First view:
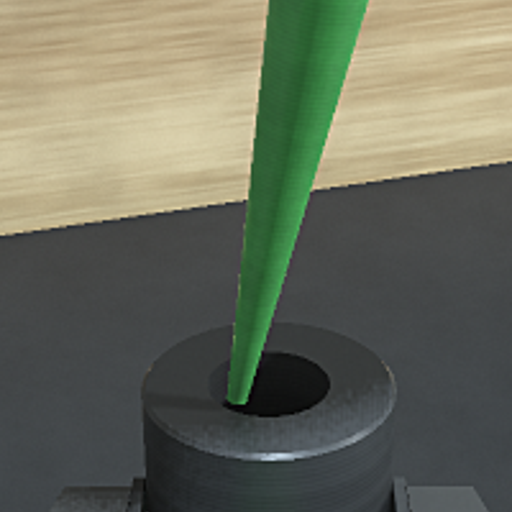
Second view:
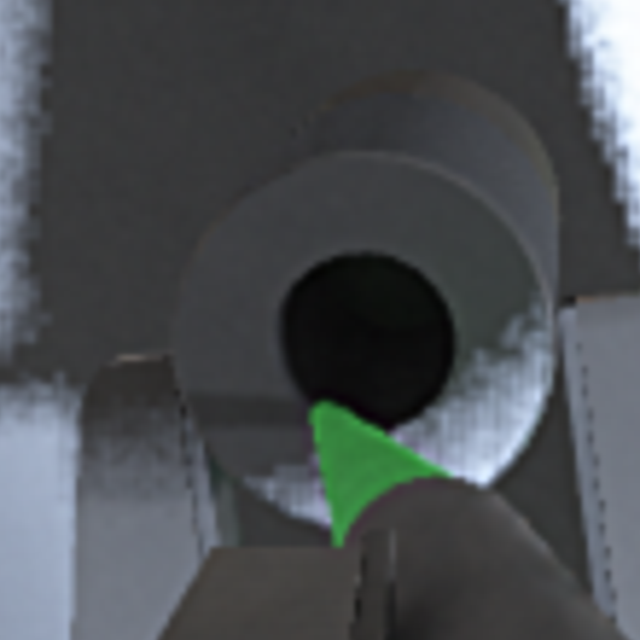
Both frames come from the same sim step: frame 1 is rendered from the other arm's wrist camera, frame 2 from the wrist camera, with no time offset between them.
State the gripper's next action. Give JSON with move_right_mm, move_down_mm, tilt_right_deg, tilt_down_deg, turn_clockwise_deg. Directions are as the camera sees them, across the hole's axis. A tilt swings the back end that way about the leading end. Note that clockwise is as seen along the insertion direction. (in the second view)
{"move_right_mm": 2.3, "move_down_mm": -4.3, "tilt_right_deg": -10, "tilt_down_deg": 0, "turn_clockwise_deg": 0}
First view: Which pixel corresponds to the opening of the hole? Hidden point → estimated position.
[268, 383]
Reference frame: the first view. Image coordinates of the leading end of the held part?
[236, 399]
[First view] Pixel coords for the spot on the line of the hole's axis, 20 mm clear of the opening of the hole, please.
[268, 178]
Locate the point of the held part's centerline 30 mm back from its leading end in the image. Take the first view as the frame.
[301, 78]
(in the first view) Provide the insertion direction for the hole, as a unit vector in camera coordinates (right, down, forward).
[0.00, 0.83, 0.55]
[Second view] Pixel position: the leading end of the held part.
[325, 416]
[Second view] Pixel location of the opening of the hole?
[363, 343]
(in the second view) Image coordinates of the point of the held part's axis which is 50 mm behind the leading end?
[449, 593]
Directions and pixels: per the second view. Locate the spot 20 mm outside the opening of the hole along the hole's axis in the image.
[342, 397]
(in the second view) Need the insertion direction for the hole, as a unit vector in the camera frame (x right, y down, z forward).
[-0.03, -0.15, 0.99]
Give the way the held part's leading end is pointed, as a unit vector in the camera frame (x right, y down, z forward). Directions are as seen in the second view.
[-0.21, -0.15, 0.97]
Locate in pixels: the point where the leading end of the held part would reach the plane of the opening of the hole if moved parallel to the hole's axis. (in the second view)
[326, 414]
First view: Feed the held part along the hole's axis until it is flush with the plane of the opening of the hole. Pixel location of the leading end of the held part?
[236, 407]
